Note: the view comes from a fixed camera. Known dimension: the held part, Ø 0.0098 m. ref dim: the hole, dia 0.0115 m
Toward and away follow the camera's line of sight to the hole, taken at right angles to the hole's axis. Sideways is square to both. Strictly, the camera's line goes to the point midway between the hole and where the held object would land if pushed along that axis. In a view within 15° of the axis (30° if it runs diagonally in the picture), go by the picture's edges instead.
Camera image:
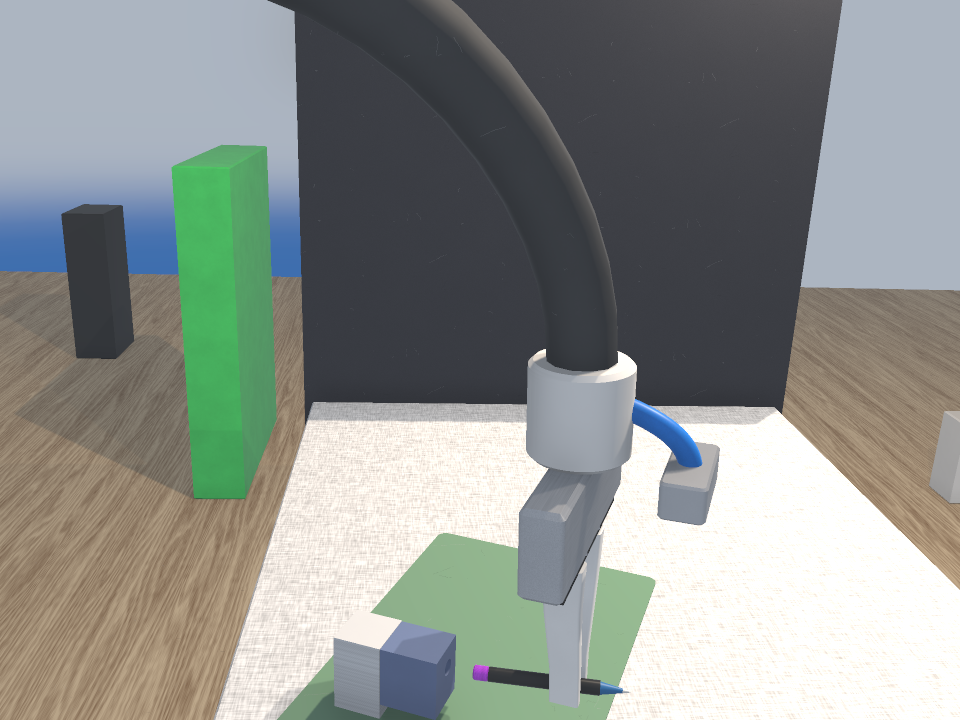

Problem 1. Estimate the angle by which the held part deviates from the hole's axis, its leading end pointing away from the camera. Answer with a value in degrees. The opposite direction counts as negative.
-7
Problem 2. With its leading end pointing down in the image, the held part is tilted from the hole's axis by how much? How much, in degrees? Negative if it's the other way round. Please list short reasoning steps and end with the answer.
Leading end at (473, 672)
50 mm back along its center line: (548, 681)
If it were straight, that would be at (545, 690)
The difference has a component of 9.6 px up in the image
At about 1.6 px/mm, that's 9.6 / 1.6 = 6.0 mm
Its rear end leans asin(6.0 / 50) = 7° that way, so its leading end points down in the image
Answer: 7
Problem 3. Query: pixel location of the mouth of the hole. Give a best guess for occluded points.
(447, 667)
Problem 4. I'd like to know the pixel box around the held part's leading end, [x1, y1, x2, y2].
[472, 666, 474, 678]
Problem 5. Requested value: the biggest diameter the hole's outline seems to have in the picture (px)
18 px
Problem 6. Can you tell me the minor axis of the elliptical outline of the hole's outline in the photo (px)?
5 px
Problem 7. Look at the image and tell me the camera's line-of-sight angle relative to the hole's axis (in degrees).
74 degrees
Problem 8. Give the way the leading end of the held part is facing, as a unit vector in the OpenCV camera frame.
[-0.99, -0.07, 0.15]
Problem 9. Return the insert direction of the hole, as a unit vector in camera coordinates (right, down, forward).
[-0.94, -0.14, 0.31]
